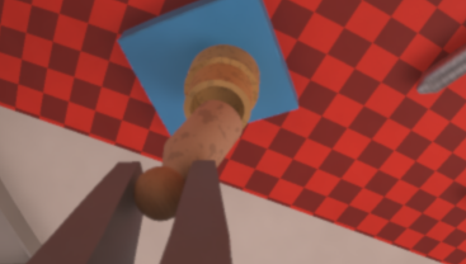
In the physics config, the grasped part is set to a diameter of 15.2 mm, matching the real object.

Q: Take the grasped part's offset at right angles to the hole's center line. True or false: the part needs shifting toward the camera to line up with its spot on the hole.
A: False
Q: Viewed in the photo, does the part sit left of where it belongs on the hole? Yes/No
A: No
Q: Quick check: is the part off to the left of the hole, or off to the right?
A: It's off to the right.
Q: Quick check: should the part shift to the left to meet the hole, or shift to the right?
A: It should shift to the left.
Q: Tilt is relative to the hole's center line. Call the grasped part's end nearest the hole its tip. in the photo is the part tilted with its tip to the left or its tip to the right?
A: right
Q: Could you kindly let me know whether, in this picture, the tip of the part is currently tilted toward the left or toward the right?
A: The tip is tilted toward the right.
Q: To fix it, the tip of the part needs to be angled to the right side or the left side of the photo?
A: It needs to be angled to the left side.
